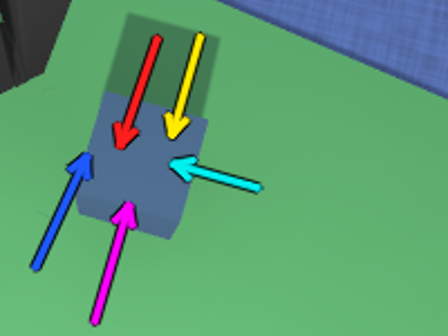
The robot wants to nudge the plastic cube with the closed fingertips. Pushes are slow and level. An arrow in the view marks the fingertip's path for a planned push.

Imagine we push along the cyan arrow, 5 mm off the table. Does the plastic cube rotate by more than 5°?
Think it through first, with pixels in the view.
The push goes from (257, 187) to (173, 164).
In the view, it goes mostly left.
The center of mass is at (139, 169). Projected to the push's height, it's at (137, 178).
The push's line passes above the center of mass.
Pushing left, above the center of mass, turns it counterclockwise.
Answer: Yes
